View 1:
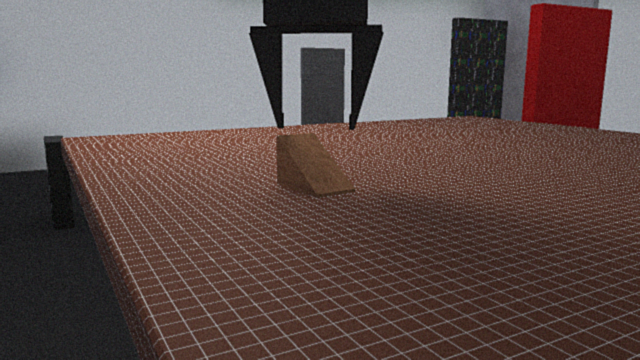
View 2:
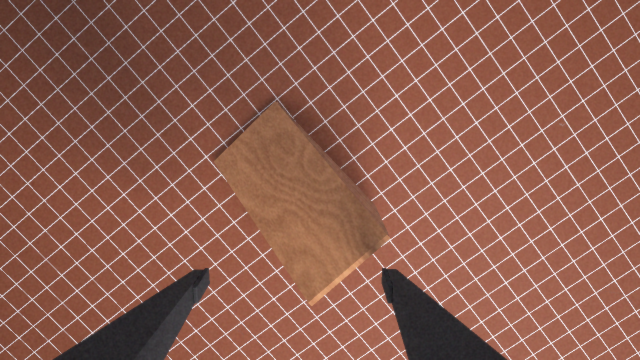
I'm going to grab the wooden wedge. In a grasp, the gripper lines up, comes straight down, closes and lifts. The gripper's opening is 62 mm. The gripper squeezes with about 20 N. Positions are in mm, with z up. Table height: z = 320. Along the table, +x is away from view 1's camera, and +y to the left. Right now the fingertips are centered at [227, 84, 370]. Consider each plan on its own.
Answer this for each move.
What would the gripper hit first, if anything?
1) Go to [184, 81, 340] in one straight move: The wooden wedge
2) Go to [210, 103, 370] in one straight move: Nothing
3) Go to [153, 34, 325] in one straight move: The wooden wedge
